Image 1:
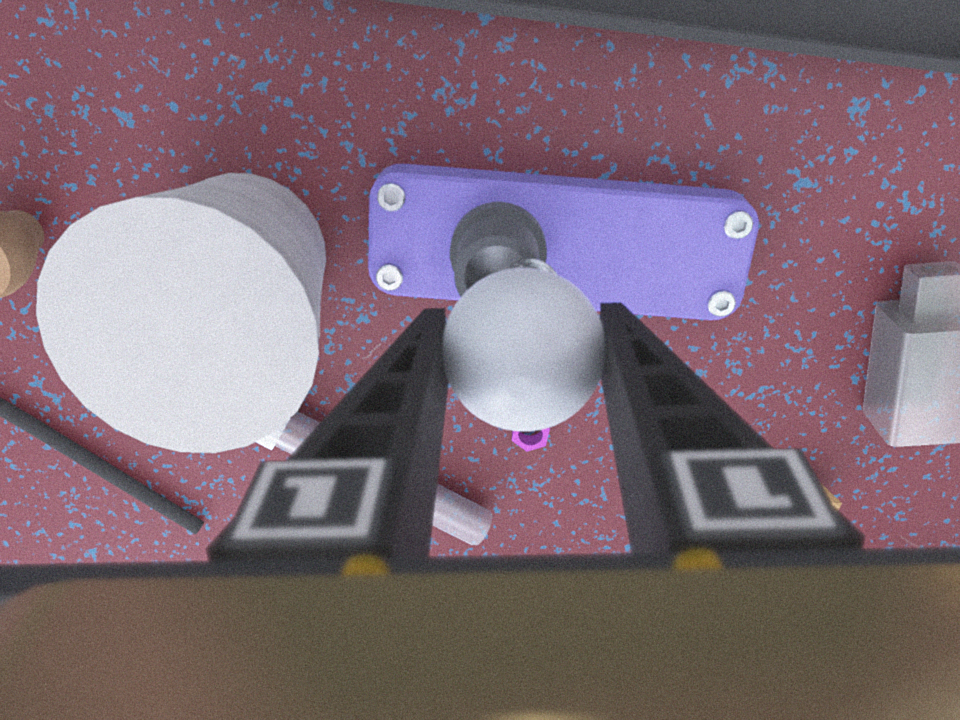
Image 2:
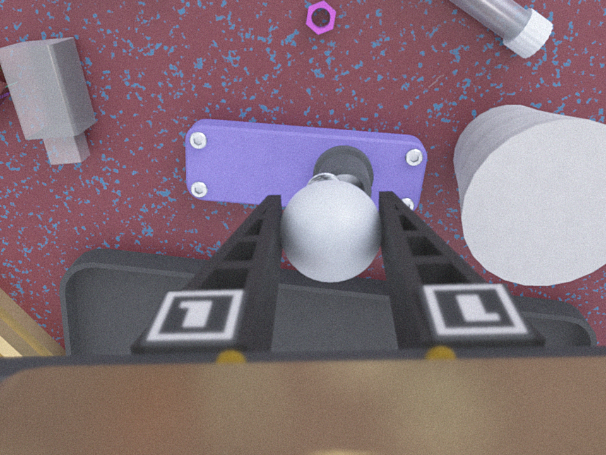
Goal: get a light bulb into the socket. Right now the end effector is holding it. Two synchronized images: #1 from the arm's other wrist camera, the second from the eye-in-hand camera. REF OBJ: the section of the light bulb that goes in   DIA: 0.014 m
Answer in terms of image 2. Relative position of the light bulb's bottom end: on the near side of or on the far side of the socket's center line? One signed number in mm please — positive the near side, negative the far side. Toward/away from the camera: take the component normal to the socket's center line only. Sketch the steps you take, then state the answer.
Image 2: leading end at [324, 190], socket at [344, 193]
Image 1: leading end at [529, 286], socket at [497, 277]
Let g be the gap along the axis, d the offset away from image 2's camera, and s the offset to the right in image 2
s ≈ -7.0 mm
In image 2 it looks -1.8 mm out along the axis: 0.39 g + 0.92 d + 0.04 s = -1.8
In image 1 it looks 1.7 mm out along the axis: 0.36 g - 0.93 d + 0.1 s = 1.7
Solving: g = 1.1 mm, d = -2.1 mm
Final answer: 2.1

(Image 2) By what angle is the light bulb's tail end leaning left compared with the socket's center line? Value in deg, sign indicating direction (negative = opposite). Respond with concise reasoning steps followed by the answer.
Leading end at [324, 190]
30 mm back along its center line: [330, 228]
If it were straight, that would be at [325, 228]
The difference has a component of 5.3 px right
At about 3.29 px/mm, that's 5.3 / 3.29 = 1.6 mm
Its tail end leans asin(1.6 / 30) = 3° that way, so its leading end points left
Final answer: -3

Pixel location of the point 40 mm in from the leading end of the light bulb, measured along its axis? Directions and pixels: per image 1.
[521, 369]

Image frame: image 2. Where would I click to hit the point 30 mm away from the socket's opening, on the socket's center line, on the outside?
[348, 231]

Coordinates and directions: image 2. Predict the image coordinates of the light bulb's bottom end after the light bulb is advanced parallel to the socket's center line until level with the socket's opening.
[324, 189]

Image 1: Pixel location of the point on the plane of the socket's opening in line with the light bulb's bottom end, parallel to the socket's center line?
[529, 284]
